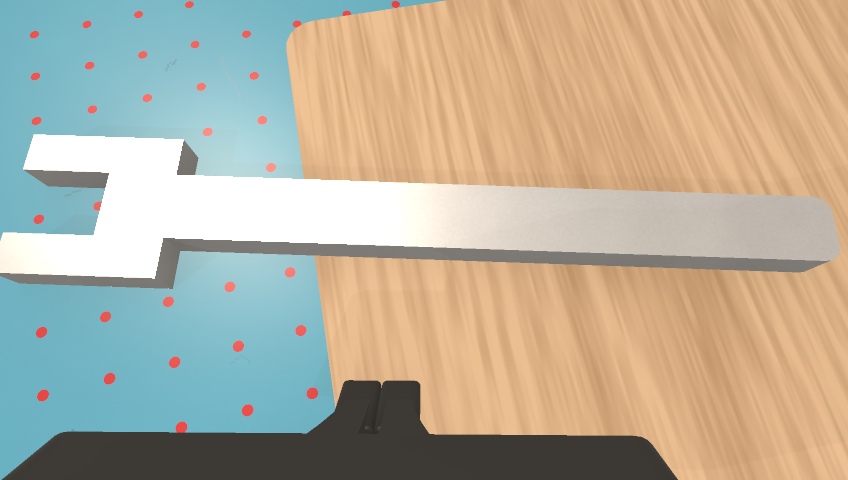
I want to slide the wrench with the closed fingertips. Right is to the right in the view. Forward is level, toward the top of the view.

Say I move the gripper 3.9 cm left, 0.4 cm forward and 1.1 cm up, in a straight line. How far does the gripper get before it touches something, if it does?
All the way
